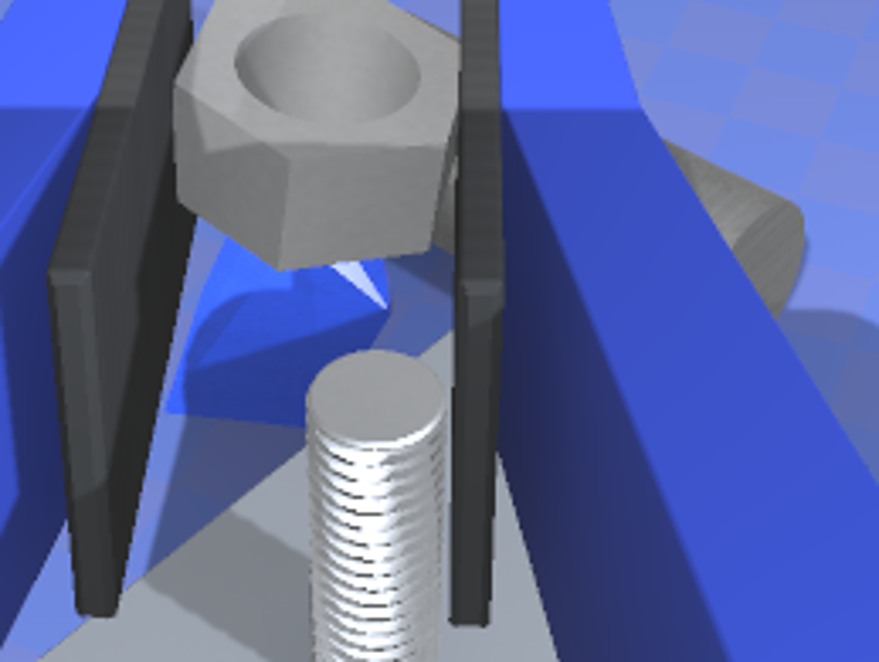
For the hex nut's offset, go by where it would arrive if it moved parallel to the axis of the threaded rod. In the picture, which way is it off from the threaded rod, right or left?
left

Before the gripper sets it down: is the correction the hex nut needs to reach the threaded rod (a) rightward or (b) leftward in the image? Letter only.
a

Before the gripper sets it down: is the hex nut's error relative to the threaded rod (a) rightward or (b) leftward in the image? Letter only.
b

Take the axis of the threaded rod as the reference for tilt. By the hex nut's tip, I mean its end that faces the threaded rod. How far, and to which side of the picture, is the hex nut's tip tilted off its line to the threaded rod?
6° to the left

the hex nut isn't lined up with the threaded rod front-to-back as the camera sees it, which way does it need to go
back, away from the camera

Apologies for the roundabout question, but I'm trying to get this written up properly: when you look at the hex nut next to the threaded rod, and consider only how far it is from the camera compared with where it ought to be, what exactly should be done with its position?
Move it farther from the camera

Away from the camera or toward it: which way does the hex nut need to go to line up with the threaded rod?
away
